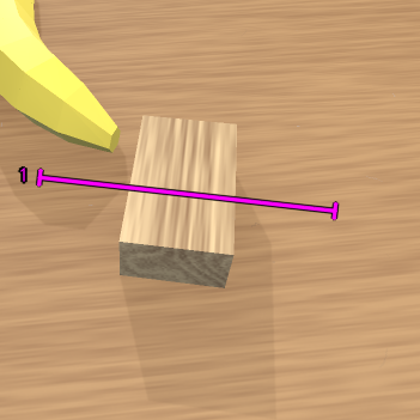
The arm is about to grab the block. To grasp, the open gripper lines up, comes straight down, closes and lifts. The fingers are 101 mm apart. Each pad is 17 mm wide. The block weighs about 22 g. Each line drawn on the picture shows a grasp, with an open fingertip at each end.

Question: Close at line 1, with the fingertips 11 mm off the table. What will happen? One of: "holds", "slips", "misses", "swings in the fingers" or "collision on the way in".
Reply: holds
